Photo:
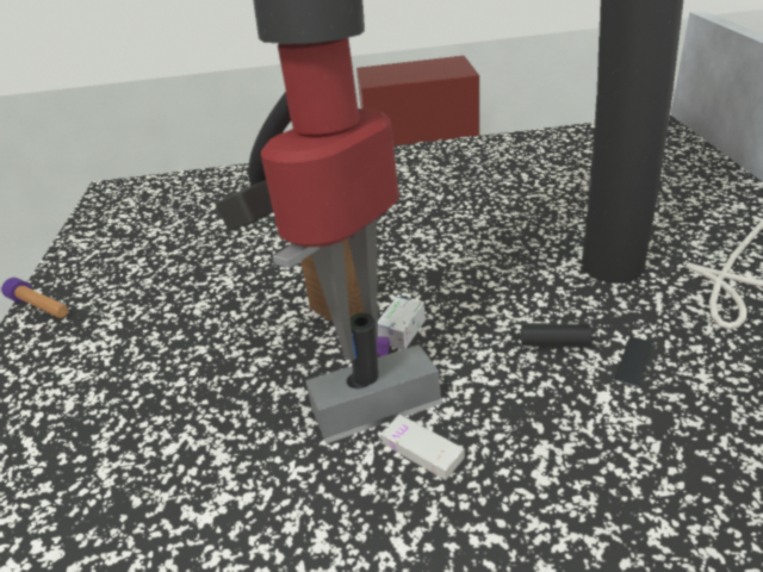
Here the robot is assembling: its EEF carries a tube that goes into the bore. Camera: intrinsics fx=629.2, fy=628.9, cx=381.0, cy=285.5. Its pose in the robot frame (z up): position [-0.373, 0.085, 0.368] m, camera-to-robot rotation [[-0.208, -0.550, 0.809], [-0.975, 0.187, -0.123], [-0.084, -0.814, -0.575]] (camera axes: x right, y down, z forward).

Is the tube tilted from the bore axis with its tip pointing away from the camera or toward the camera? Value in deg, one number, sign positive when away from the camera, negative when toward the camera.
9.1
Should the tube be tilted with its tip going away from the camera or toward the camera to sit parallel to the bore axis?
toward
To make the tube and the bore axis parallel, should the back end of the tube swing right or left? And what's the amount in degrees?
left, 2.9°
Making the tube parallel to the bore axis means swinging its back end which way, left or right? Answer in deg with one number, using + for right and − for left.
-2.9
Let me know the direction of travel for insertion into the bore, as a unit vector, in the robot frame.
[-0.08, -0.01, -1.00]
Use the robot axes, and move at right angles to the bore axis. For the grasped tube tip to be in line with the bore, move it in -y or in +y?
+y
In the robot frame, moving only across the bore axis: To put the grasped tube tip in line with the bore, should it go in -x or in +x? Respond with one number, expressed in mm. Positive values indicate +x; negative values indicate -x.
-0.8
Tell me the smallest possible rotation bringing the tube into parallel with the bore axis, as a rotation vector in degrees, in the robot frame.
[-2, 9, 0]
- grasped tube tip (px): (365, 376)
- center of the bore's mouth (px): (359, 379)
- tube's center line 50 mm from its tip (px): (361, 328)
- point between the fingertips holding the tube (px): (362, 349)
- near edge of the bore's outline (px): (361, 388)
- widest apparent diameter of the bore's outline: 28 px
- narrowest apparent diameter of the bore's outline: 17 px
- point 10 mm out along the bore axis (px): (358, 369)
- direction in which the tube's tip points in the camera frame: [0.04, 0.77, 0.63]
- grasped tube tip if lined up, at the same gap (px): (359, 378)
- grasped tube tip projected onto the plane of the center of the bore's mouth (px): (366, 377)
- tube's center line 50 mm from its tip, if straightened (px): (357, 322)
